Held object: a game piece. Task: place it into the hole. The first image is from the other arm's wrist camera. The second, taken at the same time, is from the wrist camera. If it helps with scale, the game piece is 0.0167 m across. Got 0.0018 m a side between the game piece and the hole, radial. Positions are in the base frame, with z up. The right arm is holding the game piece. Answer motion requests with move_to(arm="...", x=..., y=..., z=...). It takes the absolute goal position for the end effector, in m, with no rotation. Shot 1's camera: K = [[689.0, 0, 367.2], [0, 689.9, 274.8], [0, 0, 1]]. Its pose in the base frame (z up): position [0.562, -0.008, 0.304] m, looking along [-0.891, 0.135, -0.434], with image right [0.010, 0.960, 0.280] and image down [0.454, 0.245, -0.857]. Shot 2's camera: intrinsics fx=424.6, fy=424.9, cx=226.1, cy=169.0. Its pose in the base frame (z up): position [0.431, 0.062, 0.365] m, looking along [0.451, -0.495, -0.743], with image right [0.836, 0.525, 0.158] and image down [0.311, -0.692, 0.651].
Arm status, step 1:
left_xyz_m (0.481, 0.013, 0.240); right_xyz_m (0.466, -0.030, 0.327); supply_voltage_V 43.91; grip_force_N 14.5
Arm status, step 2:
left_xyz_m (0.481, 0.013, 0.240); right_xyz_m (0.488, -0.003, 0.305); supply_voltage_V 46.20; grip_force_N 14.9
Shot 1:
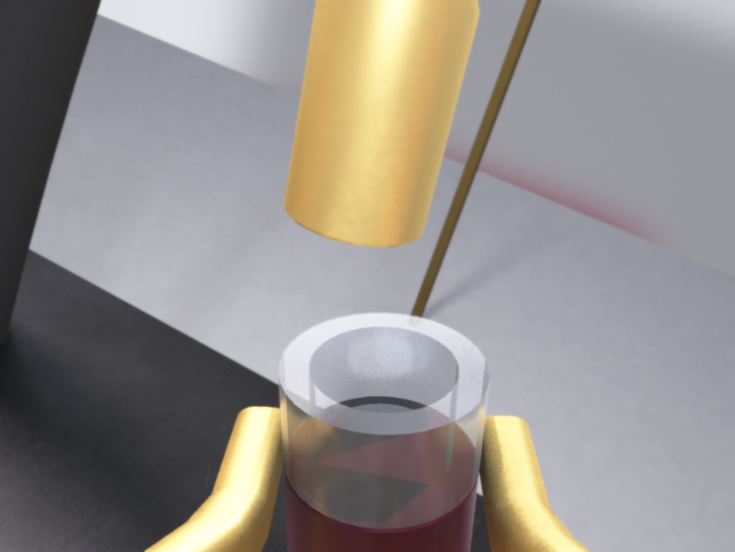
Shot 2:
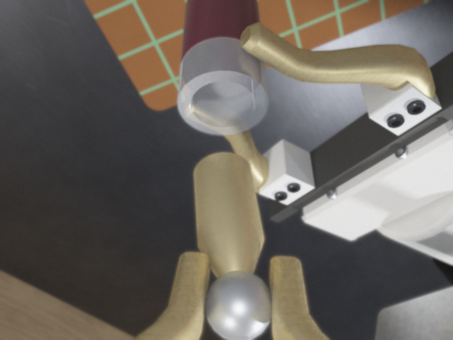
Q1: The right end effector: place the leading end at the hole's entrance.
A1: move_to(arm="right", x=0.486, y=0.007, z=0.285)
